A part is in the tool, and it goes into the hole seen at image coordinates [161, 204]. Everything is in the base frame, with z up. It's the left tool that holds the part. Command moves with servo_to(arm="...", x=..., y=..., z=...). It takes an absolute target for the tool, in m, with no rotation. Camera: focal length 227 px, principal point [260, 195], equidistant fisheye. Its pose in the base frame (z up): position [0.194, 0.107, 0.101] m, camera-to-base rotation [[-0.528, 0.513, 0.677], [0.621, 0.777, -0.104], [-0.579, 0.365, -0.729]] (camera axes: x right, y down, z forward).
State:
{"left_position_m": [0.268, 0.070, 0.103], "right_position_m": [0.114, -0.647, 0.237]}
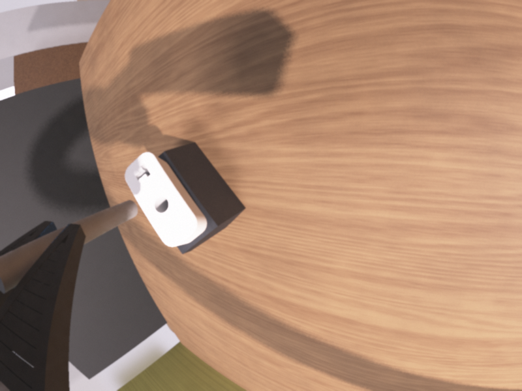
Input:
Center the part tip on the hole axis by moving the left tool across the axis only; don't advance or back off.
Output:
servo_to(arm="left", x=0.262, y=0.072, z=0.097)
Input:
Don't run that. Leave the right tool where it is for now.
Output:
servo_to(arm="right", x=0.114, y=-0.647, z=0.237)
